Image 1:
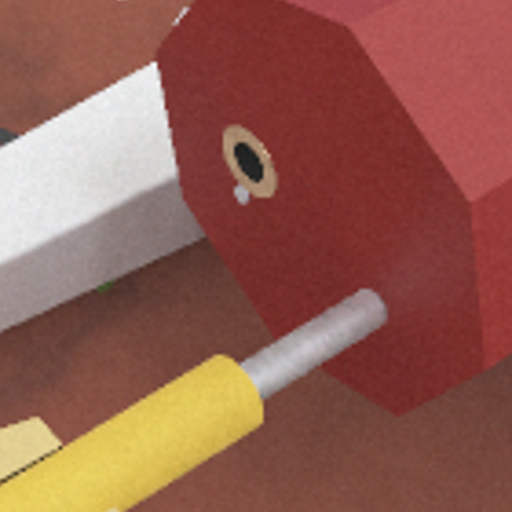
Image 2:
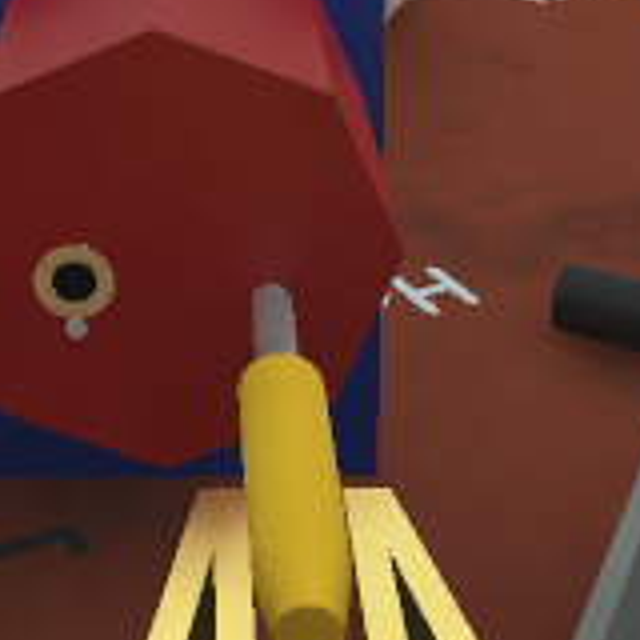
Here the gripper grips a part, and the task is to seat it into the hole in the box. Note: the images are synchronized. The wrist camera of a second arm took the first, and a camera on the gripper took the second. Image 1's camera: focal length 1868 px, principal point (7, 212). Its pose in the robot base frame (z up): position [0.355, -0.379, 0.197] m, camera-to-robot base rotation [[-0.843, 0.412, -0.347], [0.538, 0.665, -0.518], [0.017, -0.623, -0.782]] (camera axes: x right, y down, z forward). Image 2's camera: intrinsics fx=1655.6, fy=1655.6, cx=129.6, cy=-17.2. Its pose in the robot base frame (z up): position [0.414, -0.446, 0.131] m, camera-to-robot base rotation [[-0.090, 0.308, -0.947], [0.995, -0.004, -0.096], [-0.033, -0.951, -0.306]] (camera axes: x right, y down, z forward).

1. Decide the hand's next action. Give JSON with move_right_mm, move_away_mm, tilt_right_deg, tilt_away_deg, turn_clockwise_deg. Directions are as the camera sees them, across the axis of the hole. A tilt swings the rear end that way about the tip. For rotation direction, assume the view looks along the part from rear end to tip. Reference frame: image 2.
{"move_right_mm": -19.8, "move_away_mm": -1.2, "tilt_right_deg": 0, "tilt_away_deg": 2, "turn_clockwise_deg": 0}

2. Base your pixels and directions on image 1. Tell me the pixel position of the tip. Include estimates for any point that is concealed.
(376, 304)

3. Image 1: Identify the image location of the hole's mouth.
(249, 162)

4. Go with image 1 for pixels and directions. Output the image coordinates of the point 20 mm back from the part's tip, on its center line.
(219, 401)

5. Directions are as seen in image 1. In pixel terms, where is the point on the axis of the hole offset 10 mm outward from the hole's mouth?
(172, 206)

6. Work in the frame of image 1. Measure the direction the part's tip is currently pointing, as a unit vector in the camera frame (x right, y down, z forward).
[0.81, -0.43, 0.40]

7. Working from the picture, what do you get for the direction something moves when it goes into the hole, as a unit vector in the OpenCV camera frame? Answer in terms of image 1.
[0.81, -0.45, 0.37]

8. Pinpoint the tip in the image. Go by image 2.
(271, 299)

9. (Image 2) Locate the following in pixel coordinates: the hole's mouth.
(74, 282)

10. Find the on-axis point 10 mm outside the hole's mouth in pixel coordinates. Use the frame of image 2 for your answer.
(67, 332)

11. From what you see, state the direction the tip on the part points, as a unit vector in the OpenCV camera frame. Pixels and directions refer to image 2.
[0.03, -0.27, 0.96]

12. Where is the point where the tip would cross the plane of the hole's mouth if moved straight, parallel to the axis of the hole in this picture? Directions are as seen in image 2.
(271, 298)

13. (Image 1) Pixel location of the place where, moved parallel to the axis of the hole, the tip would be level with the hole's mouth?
(378, 303)

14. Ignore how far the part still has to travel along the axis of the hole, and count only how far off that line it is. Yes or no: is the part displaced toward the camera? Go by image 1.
Yes

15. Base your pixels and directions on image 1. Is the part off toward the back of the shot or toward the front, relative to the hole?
Toward the front

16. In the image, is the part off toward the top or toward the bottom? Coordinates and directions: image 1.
Bottom

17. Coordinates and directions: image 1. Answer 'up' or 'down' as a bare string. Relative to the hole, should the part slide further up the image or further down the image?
up
